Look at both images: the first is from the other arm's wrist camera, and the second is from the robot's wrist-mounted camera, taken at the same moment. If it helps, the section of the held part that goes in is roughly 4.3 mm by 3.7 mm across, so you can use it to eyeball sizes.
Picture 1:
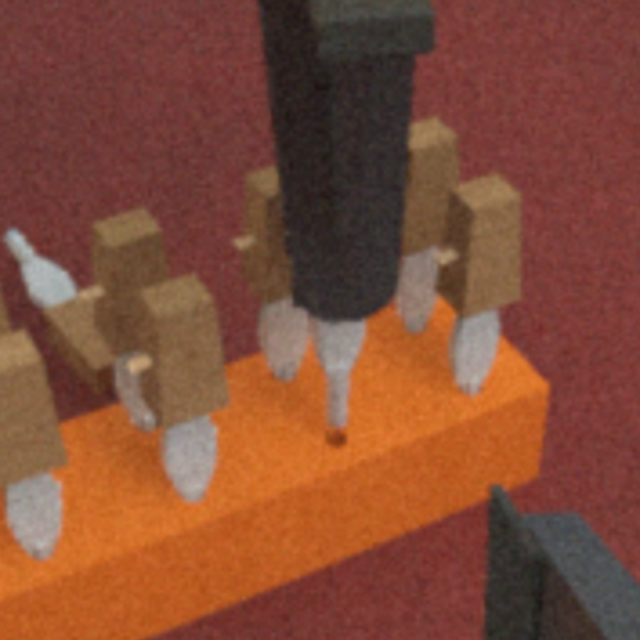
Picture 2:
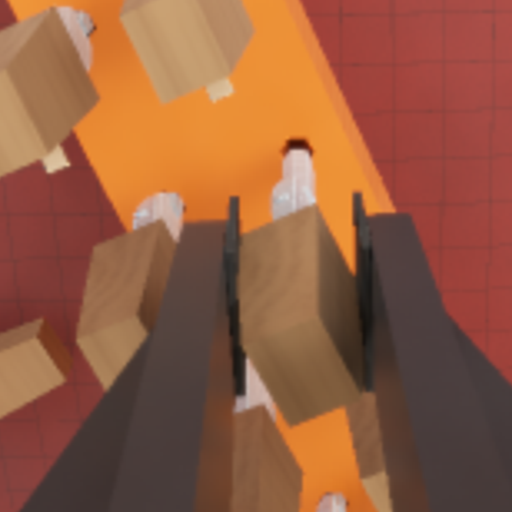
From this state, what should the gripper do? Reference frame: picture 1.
It's lined up and straight, so slide it straight in.
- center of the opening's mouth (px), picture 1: (336, 438)
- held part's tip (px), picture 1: (337, 420)
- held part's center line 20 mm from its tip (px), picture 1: (338, 339)
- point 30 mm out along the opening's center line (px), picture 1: (337, 316)
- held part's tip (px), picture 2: (297, 161)
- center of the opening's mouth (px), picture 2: (296, 152)
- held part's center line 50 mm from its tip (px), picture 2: (301, 330)
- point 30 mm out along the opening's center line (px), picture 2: (298, 234)
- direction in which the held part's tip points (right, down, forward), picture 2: [-0.08, -0.25, 0.97]
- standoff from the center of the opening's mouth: 5 mm
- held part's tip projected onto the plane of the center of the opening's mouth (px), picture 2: (297, 151)
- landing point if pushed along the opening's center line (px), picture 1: (337, 438)
